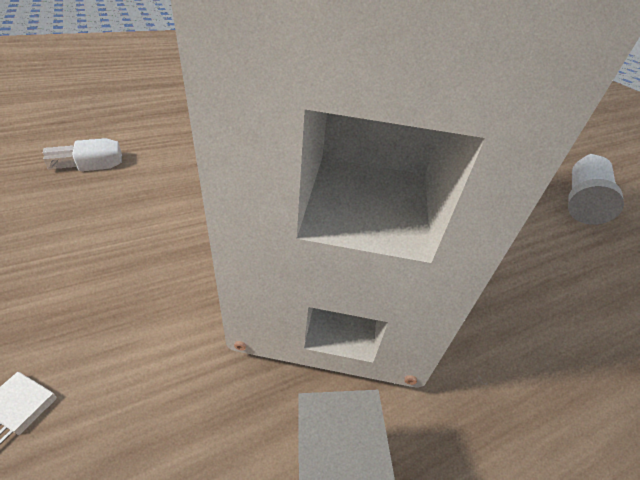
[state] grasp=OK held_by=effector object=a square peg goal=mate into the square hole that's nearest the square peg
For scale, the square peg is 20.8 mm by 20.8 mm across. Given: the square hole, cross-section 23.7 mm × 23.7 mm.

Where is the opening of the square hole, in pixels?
(342, 336)

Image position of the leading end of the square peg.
(337, 410)

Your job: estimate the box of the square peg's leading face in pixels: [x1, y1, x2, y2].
[298, 389, 378, 429]

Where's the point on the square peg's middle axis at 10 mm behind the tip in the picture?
(340, 449)

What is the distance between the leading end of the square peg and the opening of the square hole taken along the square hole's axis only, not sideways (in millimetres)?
22.1

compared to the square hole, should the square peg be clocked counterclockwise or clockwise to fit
clockwise

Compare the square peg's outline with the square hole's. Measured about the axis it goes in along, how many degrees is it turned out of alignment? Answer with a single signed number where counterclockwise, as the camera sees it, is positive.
+5 degrees

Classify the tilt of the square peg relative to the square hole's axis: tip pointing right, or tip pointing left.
left

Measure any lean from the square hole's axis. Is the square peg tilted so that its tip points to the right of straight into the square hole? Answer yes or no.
no

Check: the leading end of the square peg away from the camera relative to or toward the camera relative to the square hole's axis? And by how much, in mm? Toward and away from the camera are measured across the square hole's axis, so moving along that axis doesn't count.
2.7 mm away

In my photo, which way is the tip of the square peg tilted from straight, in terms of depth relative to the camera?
Away from the camera

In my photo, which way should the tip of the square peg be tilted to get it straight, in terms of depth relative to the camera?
Toward the camera

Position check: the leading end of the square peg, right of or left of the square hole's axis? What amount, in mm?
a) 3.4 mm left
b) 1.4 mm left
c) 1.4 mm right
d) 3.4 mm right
c

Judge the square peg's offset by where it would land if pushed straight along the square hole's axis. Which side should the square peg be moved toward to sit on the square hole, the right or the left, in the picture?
left

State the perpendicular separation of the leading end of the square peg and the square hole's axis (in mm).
3.0
